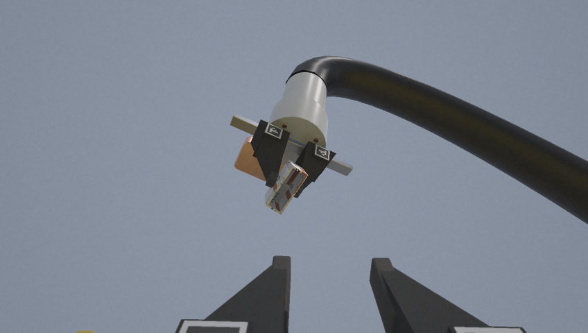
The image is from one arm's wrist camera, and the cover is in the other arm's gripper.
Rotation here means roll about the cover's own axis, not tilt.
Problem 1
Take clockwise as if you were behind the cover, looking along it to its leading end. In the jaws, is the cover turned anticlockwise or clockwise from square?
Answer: Anticlockwise
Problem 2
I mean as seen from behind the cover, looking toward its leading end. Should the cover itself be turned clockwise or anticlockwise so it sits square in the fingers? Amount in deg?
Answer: Clockwise, 10°
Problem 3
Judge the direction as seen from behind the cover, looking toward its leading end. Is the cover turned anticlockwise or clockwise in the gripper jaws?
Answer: Anticlockwise
